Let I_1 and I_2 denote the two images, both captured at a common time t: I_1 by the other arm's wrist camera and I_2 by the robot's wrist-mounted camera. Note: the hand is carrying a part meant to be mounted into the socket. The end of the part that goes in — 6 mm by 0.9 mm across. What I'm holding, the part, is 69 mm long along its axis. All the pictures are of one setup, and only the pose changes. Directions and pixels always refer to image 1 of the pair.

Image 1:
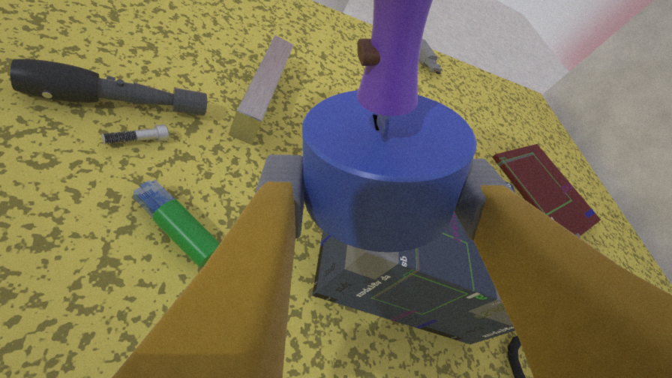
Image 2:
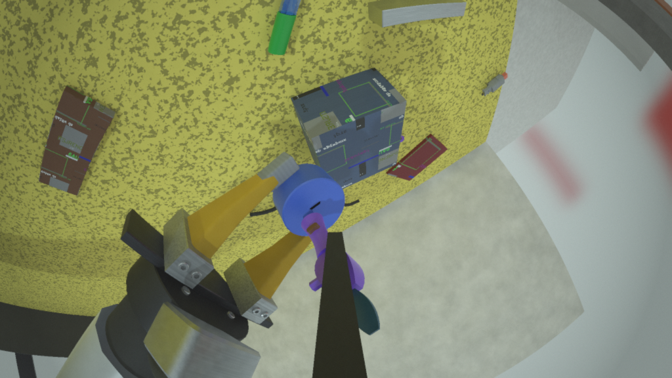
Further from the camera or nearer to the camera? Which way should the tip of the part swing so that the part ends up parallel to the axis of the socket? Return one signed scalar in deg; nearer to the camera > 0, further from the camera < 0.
4.3
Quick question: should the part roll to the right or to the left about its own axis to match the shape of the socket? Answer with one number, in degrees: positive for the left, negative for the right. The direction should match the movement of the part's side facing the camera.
5.6
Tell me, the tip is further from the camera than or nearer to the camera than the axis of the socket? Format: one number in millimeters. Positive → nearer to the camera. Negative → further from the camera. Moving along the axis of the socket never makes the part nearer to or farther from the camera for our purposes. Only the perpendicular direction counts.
5.4
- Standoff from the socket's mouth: 1.2 mm

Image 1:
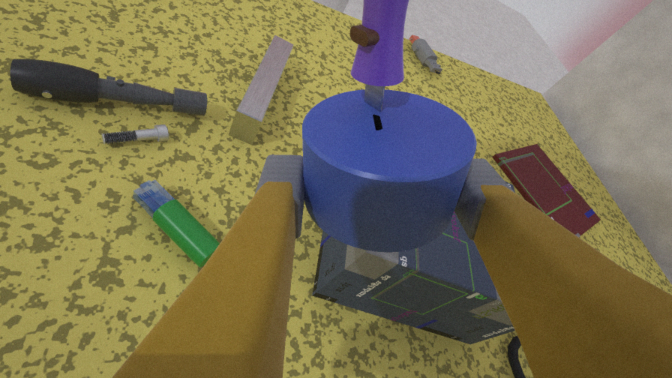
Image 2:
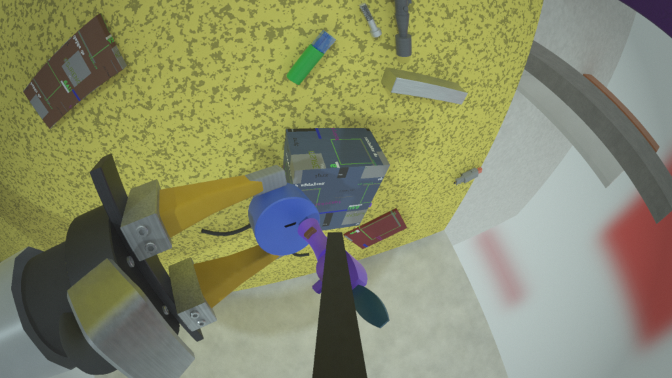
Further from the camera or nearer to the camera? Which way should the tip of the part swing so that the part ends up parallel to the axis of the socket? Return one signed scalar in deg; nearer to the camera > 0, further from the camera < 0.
0.0
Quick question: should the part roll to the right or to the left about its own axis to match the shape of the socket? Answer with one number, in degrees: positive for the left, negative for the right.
31.4
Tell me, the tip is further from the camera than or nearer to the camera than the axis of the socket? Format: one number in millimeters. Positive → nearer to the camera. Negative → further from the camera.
-6.7
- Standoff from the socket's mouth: 0.2 mm

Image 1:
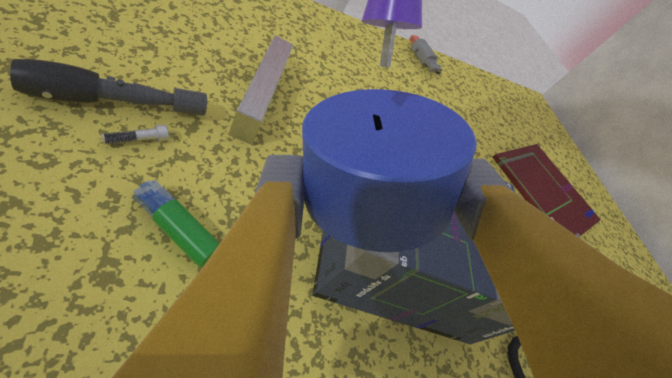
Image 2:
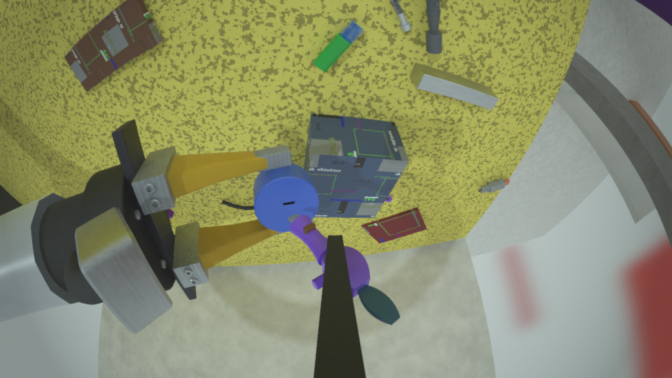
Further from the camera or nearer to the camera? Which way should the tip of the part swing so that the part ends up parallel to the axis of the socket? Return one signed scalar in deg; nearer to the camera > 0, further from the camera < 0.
-21.1
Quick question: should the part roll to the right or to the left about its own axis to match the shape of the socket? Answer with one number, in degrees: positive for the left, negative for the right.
1.6
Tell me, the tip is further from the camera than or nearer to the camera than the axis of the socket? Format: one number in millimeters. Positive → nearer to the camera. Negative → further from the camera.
0.0
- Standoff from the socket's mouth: 11.7 mm
